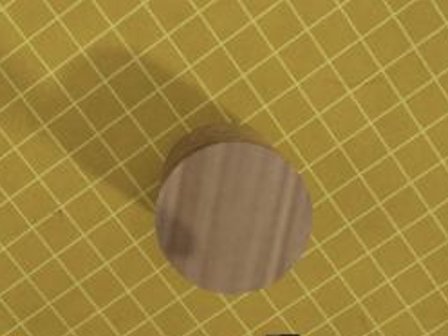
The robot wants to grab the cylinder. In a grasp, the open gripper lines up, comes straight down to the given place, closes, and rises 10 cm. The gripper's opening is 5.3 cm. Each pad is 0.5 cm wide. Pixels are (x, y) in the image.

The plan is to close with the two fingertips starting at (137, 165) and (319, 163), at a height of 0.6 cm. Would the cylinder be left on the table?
No
